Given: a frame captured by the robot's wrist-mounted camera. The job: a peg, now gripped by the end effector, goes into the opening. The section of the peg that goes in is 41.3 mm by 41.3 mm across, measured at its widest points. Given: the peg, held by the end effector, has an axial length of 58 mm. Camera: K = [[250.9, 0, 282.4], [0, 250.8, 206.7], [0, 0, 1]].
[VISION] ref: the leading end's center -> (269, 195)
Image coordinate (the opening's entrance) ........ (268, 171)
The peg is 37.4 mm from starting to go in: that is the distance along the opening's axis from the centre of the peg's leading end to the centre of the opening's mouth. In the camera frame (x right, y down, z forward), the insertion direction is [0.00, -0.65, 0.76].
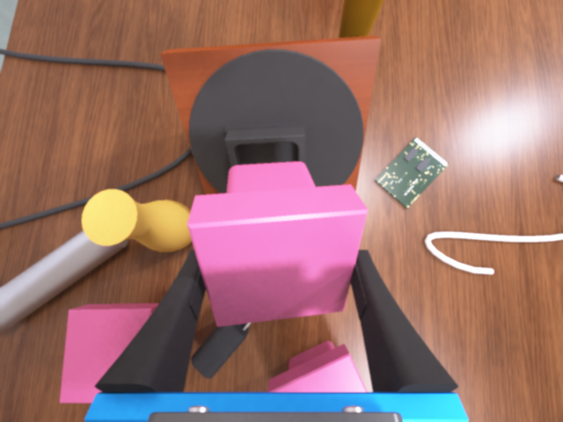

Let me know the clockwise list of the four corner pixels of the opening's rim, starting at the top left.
(232, 145), (298, 142), (299, 194), (243, 196)
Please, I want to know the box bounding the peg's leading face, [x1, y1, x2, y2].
[230, 162, 304, 225]
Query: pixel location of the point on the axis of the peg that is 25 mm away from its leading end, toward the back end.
(273, 223)
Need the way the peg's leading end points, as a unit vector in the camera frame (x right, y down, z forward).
[-0.13, -0.57, 0.81]
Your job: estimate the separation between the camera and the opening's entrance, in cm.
17.8 cm
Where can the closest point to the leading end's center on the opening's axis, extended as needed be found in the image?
(265, 206)
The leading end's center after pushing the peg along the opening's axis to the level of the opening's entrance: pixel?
(271, 162)
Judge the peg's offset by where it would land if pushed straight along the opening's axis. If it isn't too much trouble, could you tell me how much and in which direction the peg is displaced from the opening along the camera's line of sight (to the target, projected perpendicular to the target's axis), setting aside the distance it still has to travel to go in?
7.9 mm toward the camera
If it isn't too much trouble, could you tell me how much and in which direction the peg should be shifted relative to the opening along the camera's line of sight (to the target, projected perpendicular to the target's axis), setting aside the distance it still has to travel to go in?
7.9 mm away from the camera
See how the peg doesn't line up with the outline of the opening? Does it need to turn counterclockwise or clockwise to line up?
counterclockwise
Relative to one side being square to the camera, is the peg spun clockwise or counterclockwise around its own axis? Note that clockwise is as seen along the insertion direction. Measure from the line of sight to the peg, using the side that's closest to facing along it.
clockwise
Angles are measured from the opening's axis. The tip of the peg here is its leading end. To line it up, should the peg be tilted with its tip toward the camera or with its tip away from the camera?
Tilt it 6° with its tip toward the camera.
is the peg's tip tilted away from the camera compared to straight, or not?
yes
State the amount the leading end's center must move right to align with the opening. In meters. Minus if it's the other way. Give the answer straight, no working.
-0.0016
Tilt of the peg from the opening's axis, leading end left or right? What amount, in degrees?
7° left
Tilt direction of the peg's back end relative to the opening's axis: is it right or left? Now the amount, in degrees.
7° right
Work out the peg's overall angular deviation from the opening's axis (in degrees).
9
